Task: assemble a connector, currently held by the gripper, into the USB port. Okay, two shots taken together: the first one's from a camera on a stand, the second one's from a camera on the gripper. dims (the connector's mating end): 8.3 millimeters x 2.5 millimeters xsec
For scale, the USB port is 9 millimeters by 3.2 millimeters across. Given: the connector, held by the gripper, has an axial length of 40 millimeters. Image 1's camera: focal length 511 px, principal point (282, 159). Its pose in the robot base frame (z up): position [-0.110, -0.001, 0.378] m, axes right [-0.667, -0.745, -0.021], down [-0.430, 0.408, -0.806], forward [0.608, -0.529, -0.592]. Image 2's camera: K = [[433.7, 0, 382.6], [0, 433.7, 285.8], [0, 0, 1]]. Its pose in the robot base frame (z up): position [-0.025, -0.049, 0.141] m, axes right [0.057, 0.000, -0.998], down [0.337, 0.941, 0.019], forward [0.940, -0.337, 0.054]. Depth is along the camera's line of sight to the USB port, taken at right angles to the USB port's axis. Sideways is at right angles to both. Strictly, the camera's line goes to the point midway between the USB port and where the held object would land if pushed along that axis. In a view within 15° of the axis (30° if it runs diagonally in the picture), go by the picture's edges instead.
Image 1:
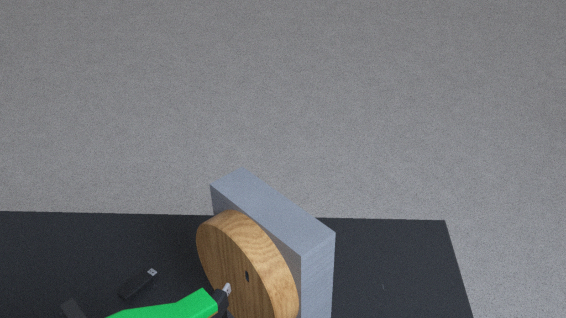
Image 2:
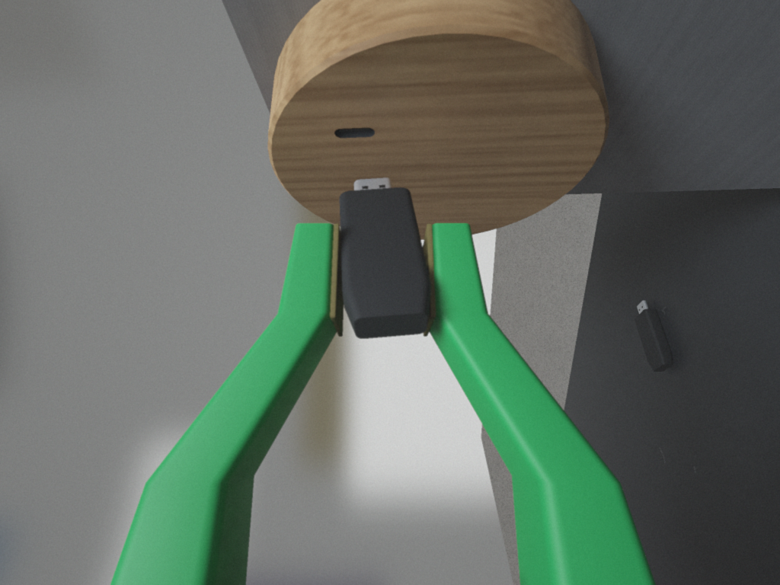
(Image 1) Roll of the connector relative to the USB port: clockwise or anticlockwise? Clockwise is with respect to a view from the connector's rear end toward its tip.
clockwise
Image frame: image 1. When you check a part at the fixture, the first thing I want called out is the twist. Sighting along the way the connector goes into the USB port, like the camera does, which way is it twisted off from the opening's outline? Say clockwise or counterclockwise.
clockwise
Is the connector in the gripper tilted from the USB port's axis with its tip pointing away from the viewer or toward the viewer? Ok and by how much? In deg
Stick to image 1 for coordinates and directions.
away, 8.3 deg
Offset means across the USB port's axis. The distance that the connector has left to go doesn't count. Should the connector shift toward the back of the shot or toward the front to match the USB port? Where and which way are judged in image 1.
Toward the front
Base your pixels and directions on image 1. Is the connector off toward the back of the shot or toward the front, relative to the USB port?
Toward the back
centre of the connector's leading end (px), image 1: (229, 286)
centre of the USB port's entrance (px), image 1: (247, 276)
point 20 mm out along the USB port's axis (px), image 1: (218, 295)
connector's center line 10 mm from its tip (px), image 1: (220, 300)
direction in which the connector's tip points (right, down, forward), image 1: [0.43, -0.63, 0.65]
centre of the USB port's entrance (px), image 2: (354, 132)
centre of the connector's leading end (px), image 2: (372, 182)
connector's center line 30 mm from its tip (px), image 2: (385, 282)
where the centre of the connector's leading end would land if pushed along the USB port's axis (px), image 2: (373, 143)
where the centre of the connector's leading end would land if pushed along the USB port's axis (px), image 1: (243, 277)
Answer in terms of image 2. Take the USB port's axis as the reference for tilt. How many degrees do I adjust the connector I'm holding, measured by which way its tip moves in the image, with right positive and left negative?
3.9°
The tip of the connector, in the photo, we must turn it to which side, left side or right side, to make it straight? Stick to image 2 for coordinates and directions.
right
